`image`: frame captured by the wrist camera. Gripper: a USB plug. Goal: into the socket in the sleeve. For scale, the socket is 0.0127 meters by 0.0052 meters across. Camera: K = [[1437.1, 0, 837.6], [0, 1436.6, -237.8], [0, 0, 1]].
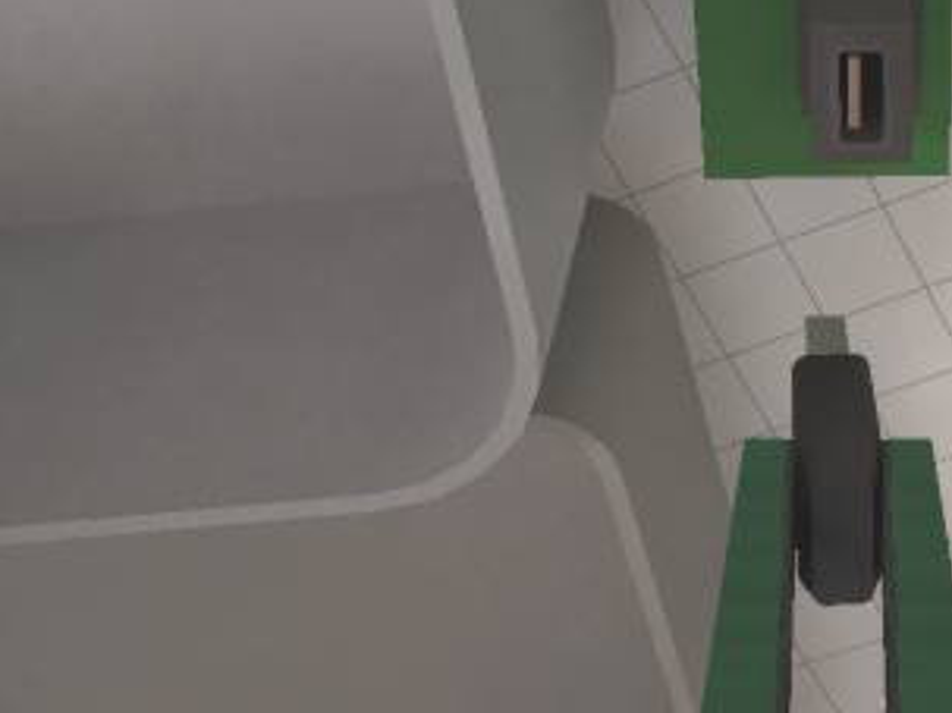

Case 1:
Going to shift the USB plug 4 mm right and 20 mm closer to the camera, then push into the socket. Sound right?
Not yet. Tilt the USB plug's back end 4° left and 16° farther from the camera, pivoting on its leading end. Then make that move, and guide it straight in.
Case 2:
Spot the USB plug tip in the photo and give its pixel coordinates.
(825, 367)
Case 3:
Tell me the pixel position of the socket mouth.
(861, 97)
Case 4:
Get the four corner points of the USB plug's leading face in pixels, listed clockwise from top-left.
(803, 315), (845, 313), (846, 418), (805, 420)
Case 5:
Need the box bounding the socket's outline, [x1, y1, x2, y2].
[838, 50, 884, 142]
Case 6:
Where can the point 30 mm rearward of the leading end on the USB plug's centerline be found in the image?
(842, 538)
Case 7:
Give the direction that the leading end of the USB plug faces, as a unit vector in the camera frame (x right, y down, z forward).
[-0.06, -0.09, 0.99]
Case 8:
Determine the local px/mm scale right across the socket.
8.5
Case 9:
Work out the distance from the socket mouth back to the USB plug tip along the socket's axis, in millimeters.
21 mm
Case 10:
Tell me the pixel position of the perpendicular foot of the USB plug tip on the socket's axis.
(864, 215)
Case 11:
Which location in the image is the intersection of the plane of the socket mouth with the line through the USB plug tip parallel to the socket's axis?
(826, 236)
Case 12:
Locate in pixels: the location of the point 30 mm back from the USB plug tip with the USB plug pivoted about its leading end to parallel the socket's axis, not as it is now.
(822, 619)
